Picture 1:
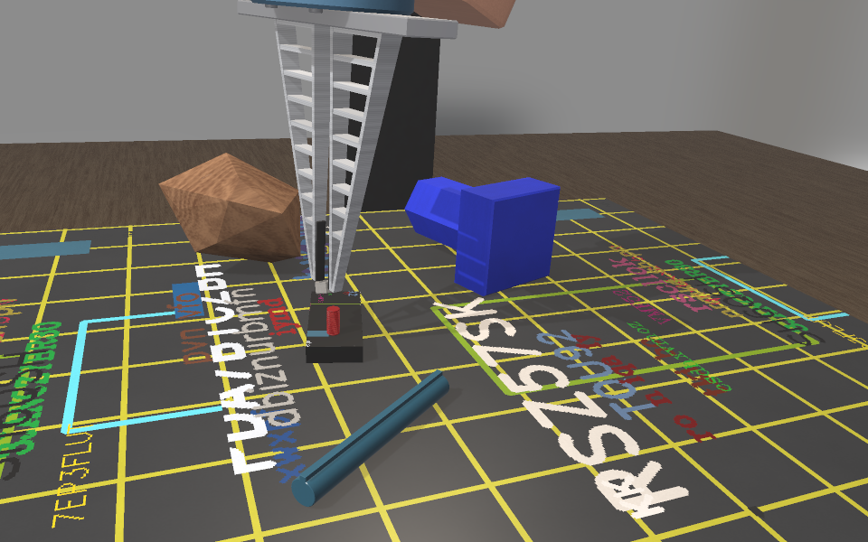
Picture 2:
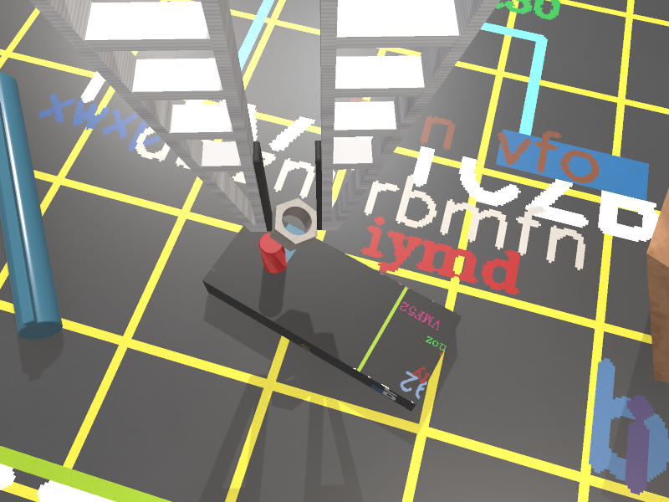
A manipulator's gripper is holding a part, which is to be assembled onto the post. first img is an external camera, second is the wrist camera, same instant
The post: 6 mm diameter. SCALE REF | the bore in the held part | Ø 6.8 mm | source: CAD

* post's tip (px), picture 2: (271, 242)
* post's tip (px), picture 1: (333, 308)
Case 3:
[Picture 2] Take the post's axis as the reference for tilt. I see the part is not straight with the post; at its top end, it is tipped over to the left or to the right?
It is tipped to the right.
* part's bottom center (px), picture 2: (290, 229)
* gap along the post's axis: 6 mm
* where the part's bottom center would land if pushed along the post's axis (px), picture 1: (327, 304)
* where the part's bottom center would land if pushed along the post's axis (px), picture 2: (292, 241)
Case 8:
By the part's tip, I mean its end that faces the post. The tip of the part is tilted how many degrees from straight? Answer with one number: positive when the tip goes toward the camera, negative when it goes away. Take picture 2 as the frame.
-8°
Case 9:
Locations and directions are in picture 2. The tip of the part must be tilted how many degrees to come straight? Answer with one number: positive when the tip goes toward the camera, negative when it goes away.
+8°
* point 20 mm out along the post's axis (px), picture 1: (333, 267)
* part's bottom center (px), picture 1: (327, 292)
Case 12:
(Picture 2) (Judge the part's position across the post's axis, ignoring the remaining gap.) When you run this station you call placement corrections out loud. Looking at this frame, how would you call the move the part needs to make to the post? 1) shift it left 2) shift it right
1
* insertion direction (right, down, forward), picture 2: [-0.02, 0.43, 0.90]
